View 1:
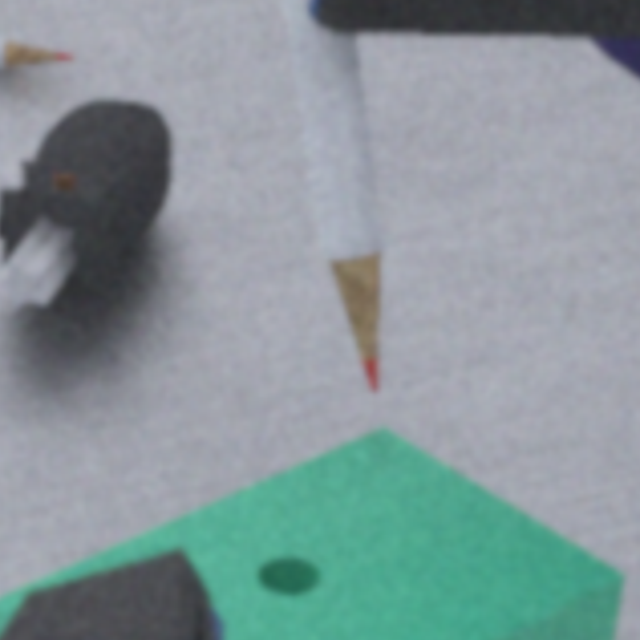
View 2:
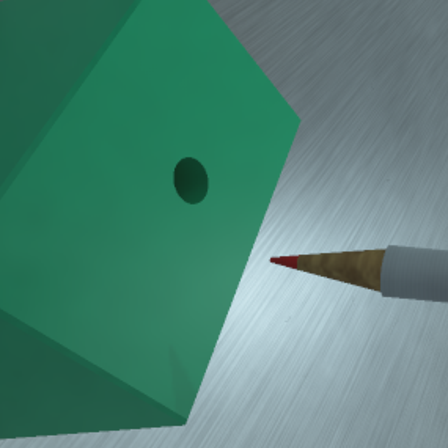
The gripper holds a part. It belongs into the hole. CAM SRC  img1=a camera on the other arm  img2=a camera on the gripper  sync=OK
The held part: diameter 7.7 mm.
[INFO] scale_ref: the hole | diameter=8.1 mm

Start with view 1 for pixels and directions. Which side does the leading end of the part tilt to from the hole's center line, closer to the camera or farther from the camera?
Closer
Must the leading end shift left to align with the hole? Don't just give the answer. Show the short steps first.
Leading end at x=374, y=391, hole at x=289, y=575
Gap along the axis ≈ 19.1 mm
Pushed straight in, it lands at x=366, y=517
Its miss has a component of 73.5 px right
Scale that way ≈ 7.86 px/mm
Offset = 73.5 / 7.86 = 9.4 mm
Final answer: Yes
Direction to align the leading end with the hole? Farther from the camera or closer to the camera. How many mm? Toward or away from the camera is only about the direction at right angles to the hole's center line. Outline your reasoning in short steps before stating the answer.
View 1: leading end at x=374, y=391, hole at x=289, y=575
View 2: leading end at x=270, y=259, hole at x=191, y=180
Let g be the gap along the axis, d the offset away from view 1's camera, and s the offset to the right in view 1
s ≈ 9.4 mm
In view 1 it looks 23.4 mm out along the axis: 0.8 g + 0.59 d - 0.01 s = 23.4
In view 2 it looks 13.9 mm across the axis (down is positive): 1.0 d + 0.02 s = 13.9
Solving: g = 19.3 mm, d = 13.7 mm
Final answer: Closer, 13.7 mm
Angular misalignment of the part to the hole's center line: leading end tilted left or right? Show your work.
Leading end at x=374, y=391
30 mm back along its center line: x=339, y=151
If it were straight, that would be at x=389, y=167
The difference has a component of 50.7 px left
At about 8.58 px/mm, that's 50.7 / 8.58 = 5.9 mm
Its back end leans asin(5.9 / 30) = 11° that way, so its leading end points right
Final answer: Right
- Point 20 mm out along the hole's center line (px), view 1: x=294, y=441
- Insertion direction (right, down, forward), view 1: [0.03, 0.80, 0.60]
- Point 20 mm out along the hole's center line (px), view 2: x=293, y=161
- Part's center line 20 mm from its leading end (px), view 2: x=401, y=272
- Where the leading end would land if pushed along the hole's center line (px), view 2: x=167, y=274
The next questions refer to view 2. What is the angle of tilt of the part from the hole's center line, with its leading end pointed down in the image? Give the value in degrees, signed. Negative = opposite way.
-14
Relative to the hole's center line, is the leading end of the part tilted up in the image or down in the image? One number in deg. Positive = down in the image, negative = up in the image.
-14
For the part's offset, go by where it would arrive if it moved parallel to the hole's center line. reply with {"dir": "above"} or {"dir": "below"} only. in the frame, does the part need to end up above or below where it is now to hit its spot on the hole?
{"dir": "above"}
